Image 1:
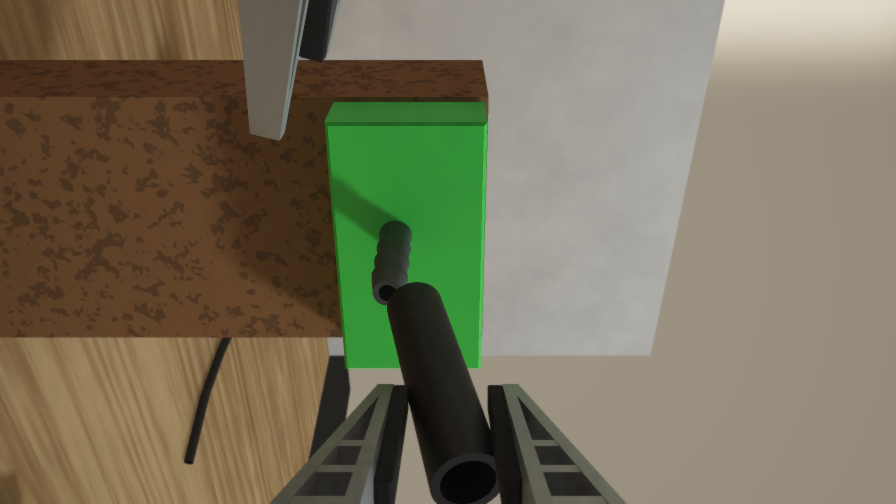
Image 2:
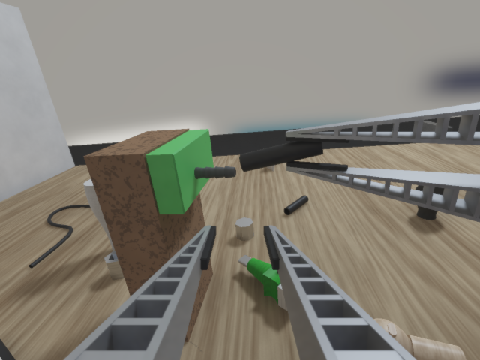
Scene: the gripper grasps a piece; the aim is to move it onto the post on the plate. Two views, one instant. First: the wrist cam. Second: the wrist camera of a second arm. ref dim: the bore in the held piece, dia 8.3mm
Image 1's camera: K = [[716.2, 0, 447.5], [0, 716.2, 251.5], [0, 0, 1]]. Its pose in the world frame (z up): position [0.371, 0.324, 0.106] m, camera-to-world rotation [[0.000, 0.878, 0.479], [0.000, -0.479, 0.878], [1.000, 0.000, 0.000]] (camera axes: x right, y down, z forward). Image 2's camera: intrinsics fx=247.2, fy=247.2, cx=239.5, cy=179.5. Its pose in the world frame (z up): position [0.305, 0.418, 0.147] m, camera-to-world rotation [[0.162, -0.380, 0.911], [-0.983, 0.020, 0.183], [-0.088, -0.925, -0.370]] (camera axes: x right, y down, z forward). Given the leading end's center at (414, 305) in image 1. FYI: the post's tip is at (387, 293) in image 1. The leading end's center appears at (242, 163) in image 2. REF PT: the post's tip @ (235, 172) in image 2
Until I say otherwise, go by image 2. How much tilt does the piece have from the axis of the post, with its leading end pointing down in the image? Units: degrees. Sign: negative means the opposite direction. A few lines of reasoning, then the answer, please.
Leading end at (242, 163)
30 mm back along its center line: (290, 152)
If it were straight, that would be at (291, 161)
The difference has a component of 9.5 px up in the image
At about 1.68 px/mm, that's 9.5 / 1.68 = 5.7 mm
Its back end leans asin(5.7 / 30) = 11° that way, so its leading end points down in the image
Answer: 11
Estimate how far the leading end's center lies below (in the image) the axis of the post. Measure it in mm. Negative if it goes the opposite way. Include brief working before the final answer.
Leading end at (242, 163), post at (235, 172)
Gap along the axis ≈ 5.0 mm
Pushed straight on, it lands at (234, 163)
Its miss has a component of 8.4 px up in the image
Scale that way ≈ 1.59 px/mm
Offset = 8.4 / 1.59 = 5.3 mm
Answer: -5.3
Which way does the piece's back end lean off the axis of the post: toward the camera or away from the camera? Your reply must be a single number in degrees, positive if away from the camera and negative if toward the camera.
-4
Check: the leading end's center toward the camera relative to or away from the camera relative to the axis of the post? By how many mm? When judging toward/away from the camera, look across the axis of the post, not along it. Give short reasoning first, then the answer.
Image 2: leading end at (242, 163), post at (235, 172)
Image 1: leading end at (414, 305), post at (387, 293)
Let g be the gap along the axis, d the offset away from image 2's camera, and s the offset downward in image 2
s ≈ -5.3 mm
In image 2 it looks 4.5 mm out along the axis: 0.98 g + 0.2 d = 4.5
In image 1 it looks 1.7 mm out along the axis: 0.53 g + 0.83 d - 0.15 s = 1.7
Solving: g = 5.0 mm, d = -2.1 mm
Answer: Toward, 2.1 mm
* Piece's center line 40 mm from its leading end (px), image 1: (456, 444)
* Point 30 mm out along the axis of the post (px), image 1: (374, 386)
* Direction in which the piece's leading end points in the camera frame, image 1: [-0.20, -0.46, 0.86]
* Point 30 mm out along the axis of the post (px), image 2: (283, 170)
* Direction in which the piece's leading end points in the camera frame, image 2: [-0.94, 0.20, 0.26]
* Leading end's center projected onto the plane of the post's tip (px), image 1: (415, 292)
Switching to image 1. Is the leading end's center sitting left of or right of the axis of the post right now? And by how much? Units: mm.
Right, 5.7 mm
